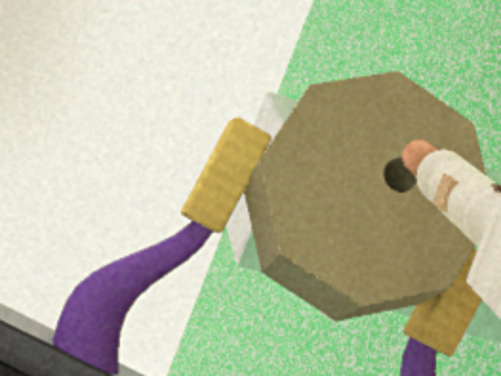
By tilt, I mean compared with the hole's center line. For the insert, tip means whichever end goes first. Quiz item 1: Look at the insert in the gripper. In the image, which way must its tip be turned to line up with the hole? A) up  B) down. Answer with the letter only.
B

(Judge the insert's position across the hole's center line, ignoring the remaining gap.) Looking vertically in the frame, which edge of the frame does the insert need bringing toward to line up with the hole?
The bottom edge

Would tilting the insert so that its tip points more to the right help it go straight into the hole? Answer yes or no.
no

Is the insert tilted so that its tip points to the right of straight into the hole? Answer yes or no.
yes

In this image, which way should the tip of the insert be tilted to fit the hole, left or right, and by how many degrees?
Left, 2 degrees
